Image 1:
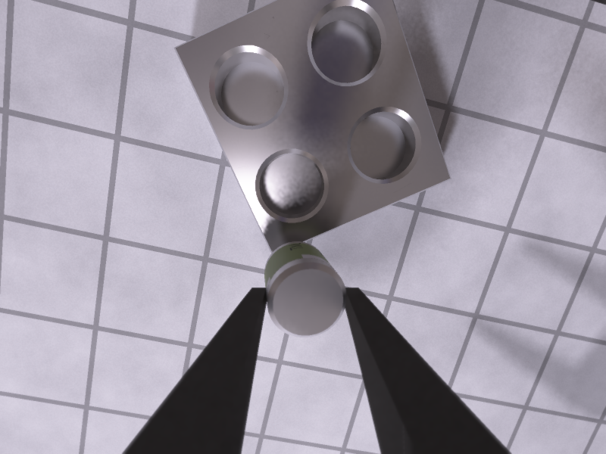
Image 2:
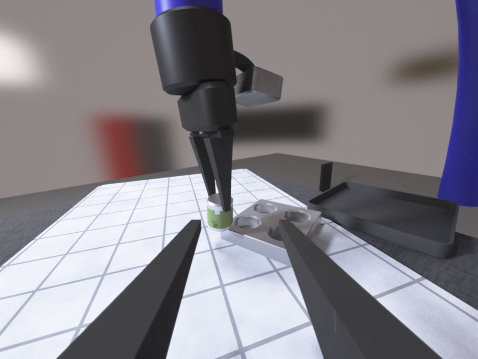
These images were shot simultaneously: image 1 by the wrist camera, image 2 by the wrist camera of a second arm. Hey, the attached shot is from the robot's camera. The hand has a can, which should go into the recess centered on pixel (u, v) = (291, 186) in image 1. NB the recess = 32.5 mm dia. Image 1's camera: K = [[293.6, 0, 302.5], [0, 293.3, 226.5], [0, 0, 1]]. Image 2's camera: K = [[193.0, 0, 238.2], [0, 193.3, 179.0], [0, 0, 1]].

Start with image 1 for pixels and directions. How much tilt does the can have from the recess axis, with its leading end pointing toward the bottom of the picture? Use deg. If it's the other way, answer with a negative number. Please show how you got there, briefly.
Leading end at [295, 270]
30 mm back along its center line: [305, 296]
If it were straight, that would be at [296, 296]
The difference has a component of 0.1 px toward the bottom of the picture
At about 2.4 px/mm, that's 0.1 / 2.4 = 0.0 mm
Its rear end leans asin(0.0 / 30) = 0° that way
Answer: 0
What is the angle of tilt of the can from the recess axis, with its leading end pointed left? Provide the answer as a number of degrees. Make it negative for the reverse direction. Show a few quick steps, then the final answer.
Leading end at [295, 270]
30 mm back along its center line: [305, 296]
If it were straight, that would be at [296, 296]
The difference has a component of 9.6 px right
At about 2.56 px/mm, that's 9.6 / 2.56 = 3.8 mm
Its rear end leans asin(3.8 / 30) = 7° that way, so its leading end points left
Answer: 7
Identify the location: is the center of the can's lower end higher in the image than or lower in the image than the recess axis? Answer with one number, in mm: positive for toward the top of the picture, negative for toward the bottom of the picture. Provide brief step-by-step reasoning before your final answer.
Leading end at [295, 270], recess at [291, 186]
Gap along the axis ≈ 9.3 mm
Pushed straight in, it lands at [295, 264]
Its miss has a component of 77.9 px toward the bottom of the picture
Scale that way ≈ 1.93 px/mm
Offset = 77.9 / 1.93 = 40.4 mm
Answer: -40.4
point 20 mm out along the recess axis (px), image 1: [291, 189]
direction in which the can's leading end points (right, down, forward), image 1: [-0.16, -0.19, 0.97]
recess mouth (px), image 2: [247, 221]
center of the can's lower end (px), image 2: [220, 224]
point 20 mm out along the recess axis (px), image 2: [247, 207]
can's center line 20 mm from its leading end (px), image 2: [220, 210]
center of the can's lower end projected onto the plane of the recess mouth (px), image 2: [220, 231]
